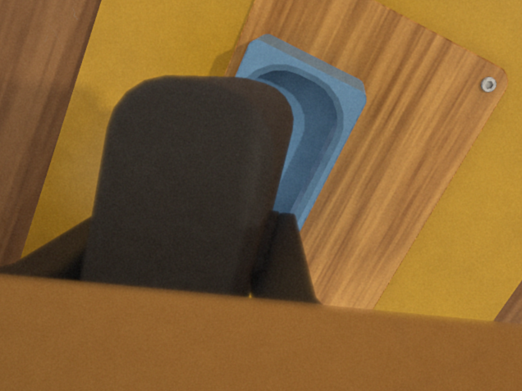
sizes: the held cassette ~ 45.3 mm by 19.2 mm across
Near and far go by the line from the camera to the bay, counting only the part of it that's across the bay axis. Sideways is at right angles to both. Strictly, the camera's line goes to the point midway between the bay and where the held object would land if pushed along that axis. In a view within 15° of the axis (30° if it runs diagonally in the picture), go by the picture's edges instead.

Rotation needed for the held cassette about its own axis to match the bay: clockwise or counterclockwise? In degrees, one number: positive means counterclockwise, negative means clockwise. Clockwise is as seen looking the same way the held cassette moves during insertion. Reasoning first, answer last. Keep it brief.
Across its leading end, its midline runs from (193, 177) to (269, 197)
Matched to the bay, that would run from (195, 170) to (267, 204)
So it's rolled about 11° counterclockwise
So: -11

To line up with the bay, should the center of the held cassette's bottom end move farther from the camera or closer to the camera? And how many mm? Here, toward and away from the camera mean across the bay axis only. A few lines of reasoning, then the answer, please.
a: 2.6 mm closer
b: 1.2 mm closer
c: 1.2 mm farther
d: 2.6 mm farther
Leading end at (231, 187), bay at (263, 169)
Gap along the axis ≈ 27.6 mm
Pushed straight in, it lands at (251, 152)
Its miss has a component of 9.5 px closer to the camera
Scale that way ≈ 3.69 px/mm
Offset = 9.5 / 3.69 = 2.6 mm
So: d

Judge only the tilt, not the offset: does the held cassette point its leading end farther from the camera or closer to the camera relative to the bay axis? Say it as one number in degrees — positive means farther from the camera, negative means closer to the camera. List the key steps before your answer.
Leading end at (231, 187)
50 mm back along its center line: (172, 261)
If it were straight, that would be at (161, 312)
The difference has a component of 48.3 px closer to the camera
At about 6.74 px/mm, that's 48.3 / 6.74 = 7.2 mm
Its tail end leans asin(7.2 / 50) = 8° that way, so its leading end points farther from the camera
So: 8

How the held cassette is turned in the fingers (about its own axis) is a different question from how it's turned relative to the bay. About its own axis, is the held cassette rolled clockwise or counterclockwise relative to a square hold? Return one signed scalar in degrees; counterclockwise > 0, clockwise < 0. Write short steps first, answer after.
Across its leading end, its midline runs from (193, 177) to (269, 197)
Square in the fingers, that would run from (192, 184) to (270, 190)
So it's rolled about 10° clockwise
So: -10

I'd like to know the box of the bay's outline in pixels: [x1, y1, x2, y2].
[196, 71, 336, 255]

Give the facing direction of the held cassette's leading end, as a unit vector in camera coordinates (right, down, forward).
[-0.01, -0.24, 0.97]

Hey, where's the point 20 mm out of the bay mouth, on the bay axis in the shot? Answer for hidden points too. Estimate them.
(252, 195)

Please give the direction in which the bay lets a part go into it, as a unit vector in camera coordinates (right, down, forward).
[0.03, -0.37, 0.93]

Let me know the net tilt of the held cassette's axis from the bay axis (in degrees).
8°
